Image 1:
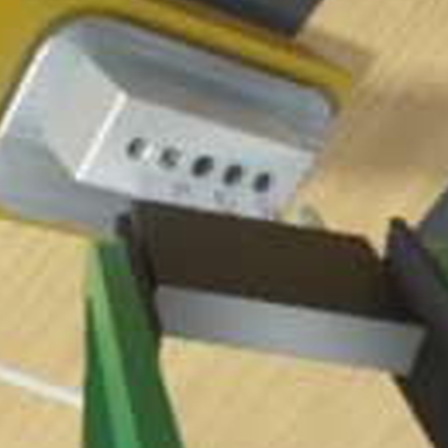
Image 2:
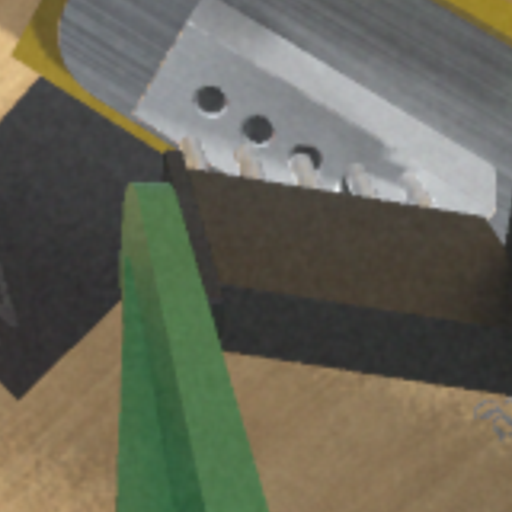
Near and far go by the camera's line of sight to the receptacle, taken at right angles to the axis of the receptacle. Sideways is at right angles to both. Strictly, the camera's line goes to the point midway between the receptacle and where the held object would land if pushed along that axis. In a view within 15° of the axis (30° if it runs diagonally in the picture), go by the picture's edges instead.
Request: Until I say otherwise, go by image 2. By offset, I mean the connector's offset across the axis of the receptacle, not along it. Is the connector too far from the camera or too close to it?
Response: Too close to the camera, by 2 mm.
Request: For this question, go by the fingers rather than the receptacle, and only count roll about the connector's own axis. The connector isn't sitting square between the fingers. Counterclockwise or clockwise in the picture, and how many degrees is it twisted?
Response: Clockwise, 10°
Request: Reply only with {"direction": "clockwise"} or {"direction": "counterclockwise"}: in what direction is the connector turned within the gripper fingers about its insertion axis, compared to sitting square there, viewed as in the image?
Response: {"direction": "clockwise"}
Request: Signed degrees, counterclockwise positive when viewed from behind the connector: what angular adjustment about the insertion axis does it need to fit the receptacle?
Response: -15
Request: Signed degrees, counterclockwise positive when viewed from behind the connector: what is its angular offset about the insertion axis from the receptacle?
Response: +15
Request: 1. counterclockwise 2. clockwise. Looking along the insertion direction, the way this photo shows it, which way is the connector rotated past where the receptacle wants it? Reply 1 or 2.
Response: 1
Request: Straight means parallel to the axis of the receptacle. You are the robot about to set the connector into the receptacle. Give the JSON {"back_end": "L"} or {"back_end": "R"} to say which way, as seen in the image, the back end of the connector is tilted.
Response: {"back_end": "R"}
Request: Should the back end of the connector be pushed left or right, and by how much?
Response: Left, 21°
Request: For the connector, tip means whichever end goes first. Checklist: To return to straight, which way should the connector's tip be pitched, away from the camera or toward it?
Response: The tip should be pitched 2° away from the camera.
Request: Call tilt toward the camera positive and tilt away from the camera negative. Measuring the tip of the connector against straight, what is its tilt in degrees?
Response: +2°
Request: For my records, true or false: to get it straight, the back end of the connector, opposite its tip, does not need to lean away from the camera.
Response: True
